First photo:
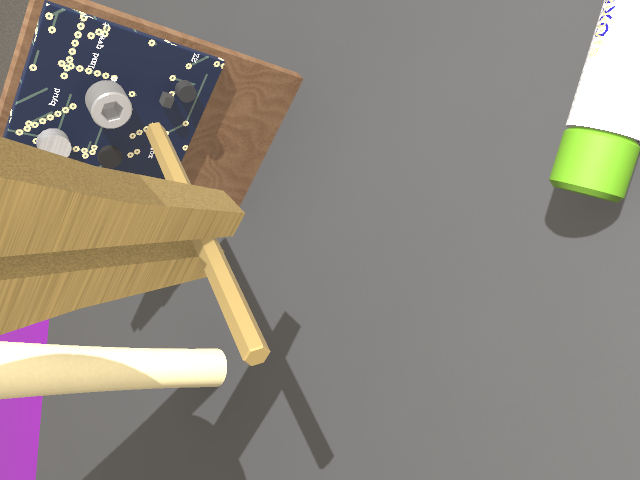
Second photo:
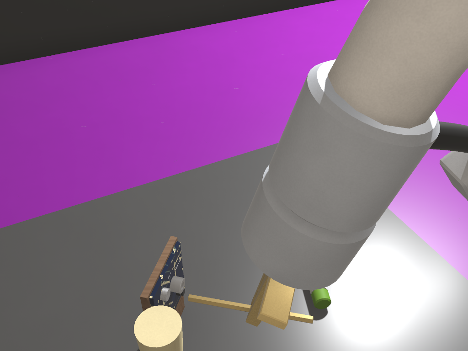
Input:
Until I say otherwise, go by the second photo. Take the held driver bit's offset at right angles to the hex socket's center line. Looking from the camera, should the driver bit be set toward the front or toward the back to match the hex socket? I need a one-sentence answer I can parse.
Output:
It should be set toward the front.
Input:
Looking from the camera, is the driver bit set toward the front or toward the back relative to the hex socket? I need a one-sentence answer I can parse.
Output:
It is set toward the back.
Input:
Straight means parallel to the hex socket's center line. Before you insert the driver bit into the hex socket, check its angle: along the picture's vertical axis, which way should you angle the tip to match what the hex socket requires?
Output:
Up
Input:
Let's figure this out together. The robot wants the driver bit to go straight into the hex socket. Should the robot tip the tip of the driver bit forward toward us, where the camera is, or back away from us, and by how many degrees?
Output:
Forward toward us, 4 degrees.
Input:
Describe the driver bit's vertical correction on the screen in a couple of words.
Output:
Move it up
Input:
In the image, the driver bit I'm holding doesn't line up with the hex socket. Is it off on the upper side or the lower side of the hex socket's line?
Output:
lower
